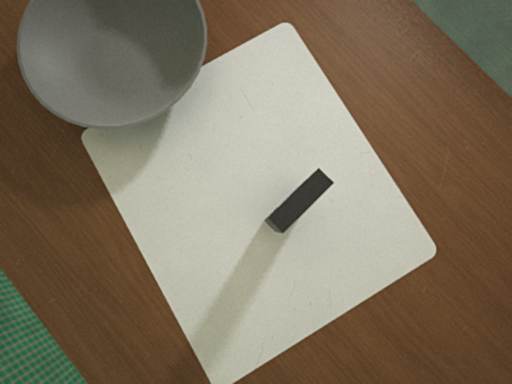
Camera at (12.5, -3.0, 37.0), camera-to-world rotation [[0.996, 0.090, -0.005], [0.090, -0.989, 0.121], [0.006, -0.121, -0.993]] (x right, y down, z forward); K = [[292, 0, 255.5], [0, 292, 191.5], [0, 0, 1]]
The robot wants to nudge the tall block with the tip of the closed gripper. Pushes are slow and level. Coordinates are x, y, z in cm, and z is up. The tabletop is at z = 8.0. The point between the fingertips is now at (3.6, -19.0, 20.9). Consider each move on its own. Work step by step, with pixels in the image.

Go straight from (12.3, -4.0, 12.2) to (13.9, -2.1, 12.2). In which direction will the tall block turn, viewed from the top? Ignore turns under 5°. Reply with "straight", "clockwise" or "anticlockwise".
Center of mass: (293, 204)
Path: (251, 239) to (272, 218)
Looking along the push, its line passes 0.4 cm left of the center of mass.
That leaves almost no lever to turn it.
Answer: straight

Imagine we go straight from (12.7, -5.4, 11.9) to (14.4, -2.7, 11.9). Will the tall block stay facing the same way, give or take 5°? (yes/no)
Center of mass: (293, 204)
Path: (254, 256) to (277, 225)
The line of the push goes through the center of mass.
That leaves almost no lever to turn it.
Answer: yes
